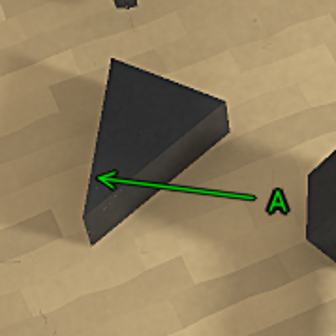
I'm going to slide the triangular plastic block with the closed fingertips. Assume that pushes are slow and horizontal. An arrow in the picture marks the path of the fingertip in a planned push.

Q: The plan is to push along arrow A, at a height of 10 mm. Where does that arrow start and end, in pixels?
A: From (253, 198) to (99, 178)

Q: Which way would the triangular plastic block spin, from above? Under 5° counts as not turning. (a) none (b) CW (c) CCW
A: b
